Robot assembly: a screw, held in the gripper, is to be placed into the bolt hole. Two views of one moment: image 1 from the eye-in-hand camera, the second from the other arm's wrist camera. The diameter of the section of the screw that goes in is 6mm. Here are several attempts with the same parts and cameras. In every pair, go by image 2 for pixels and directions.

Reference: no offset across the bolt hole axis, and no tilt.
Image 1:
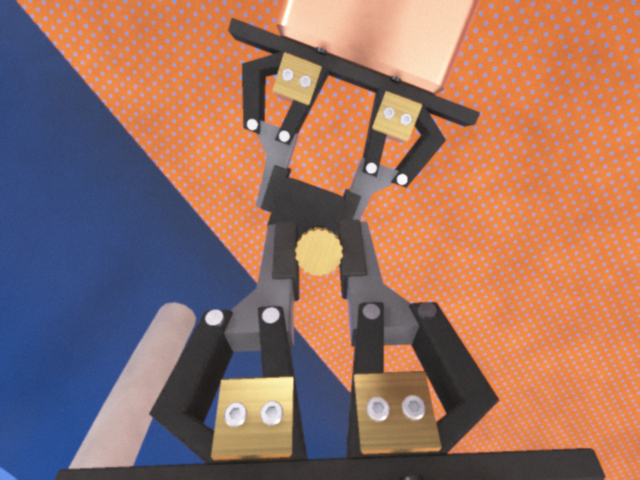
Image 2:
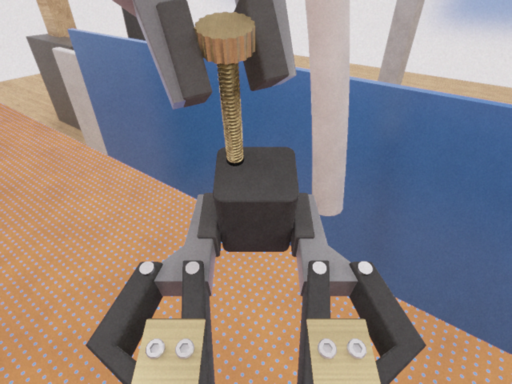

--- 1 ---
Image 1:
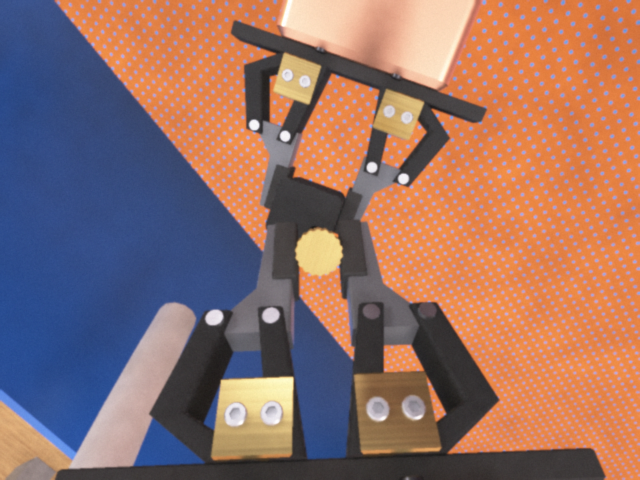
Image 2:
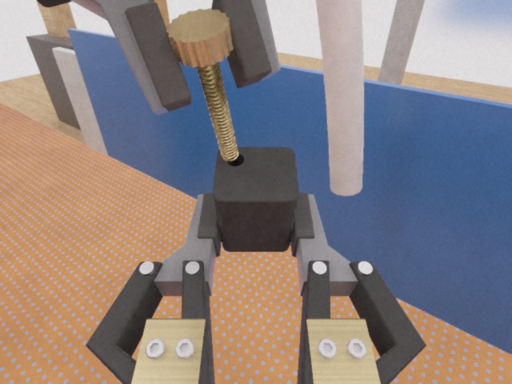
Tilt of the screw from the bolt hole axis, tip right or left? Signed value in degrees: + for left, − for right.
-6

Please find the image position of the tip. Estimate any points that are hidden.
(230, 155)

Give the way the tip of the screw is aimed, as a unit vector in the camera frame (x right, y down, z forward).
[0.09, 0.55, 0.83]

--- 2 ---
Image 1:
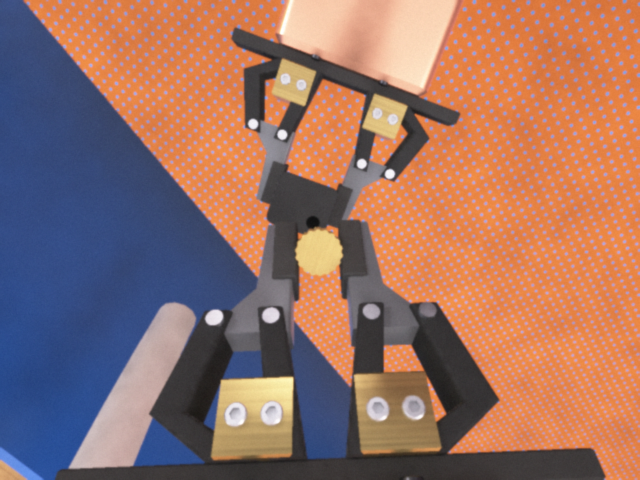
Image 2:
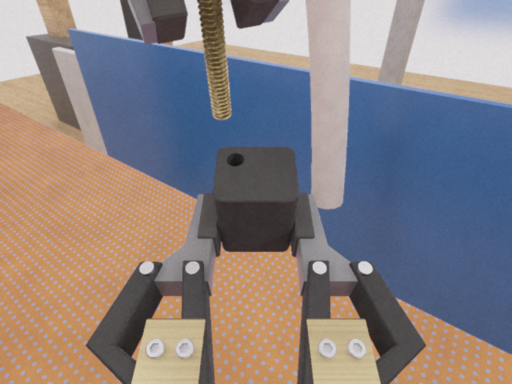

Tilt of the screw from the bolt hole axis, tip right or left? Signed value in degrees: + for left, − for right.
0

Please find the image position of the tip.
(222, 114)

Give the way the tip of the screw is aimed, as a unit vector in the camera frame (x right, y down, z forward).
[0.00, 0.61, 0.79]

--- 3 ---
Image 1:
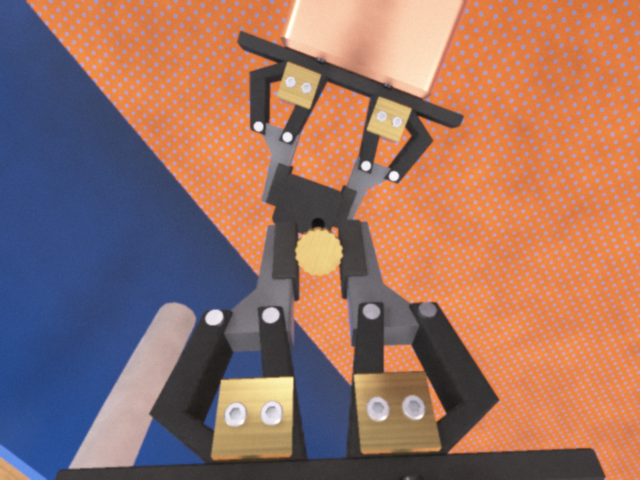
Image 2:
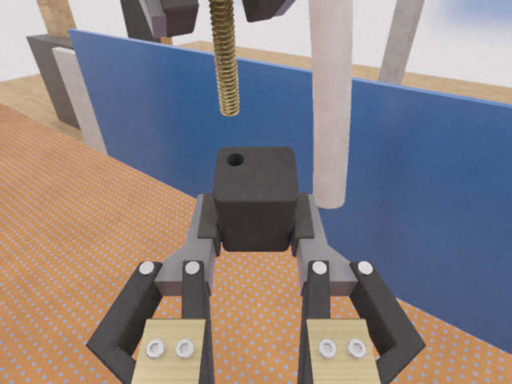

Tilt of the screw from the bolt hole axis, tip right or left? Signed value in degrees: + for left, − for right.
0

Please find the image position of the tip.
(230, 110)

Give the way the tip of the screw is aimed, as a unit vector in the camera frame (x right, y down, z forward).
[0.00, 0.61, 0.79]

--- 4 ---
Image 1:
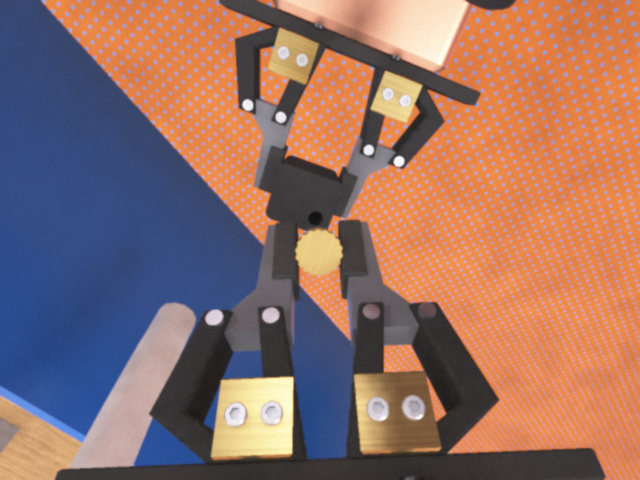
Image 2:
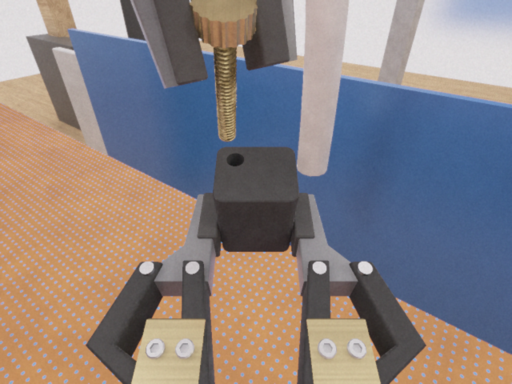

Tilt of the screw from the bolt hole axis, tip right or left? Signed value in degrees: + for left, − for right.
3

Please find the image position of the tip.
(227, 135)

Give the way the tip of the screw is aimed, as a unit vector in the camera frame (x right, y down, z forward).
[-0.07, 0.47, 0.88]
